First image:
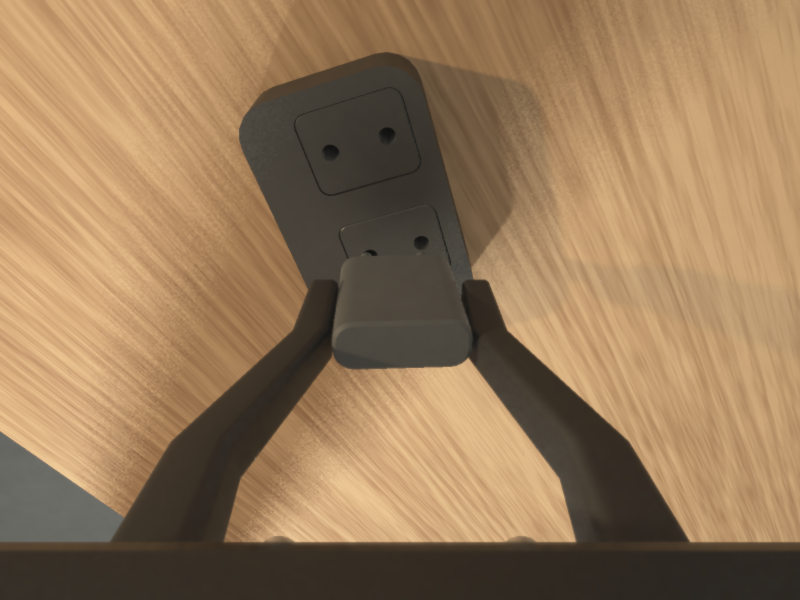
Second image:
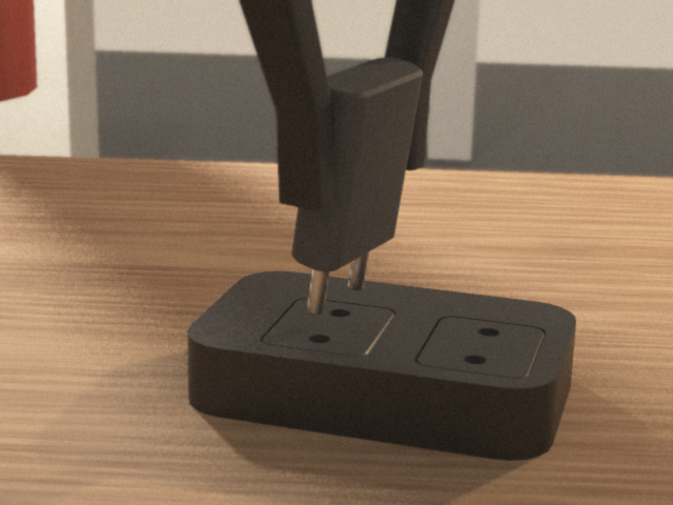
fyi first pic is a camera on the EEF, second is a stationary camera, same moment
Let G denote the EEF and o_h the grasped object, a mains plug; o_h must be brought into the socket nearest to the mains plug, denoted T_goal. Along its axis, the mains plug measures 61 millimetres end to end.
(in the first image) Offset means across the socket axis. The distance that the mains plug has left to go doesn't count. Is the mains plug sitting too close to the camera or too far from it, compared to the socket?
Too close
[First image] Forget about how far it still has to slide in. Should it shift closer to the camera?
No
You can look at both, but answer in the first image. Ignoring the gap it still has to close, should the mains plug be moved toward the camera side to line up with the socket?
No
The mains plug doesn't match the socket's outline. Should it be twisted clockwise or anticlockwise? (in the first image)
anticlockwise
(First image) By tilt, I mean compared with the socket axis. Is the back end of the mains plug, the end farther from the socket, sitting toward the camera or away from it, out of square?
Toward the camera
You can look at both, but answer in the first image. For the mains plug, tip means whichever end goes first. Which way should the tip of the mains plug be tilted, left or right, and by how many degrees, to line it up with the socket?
Right, 2 degrees
